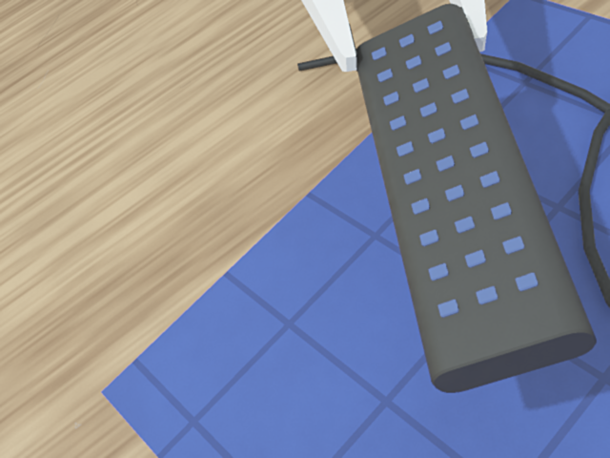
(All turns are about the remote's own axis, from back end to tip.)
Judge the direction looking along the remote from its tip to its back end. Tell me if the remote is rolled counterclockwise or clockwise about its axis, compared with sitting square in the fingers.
counterclockwise

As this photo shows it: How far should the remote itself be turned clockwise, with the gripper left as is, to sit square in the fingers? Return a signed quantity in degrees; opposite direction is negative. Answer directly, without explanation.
21

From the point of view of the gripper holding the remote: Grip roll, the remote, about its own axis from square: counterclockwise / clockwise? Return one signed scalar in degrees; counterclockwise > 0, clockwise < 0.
-21

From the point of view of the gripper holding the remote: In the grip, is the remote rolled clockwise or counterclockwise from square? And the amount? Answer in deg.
21 degrees clockwise
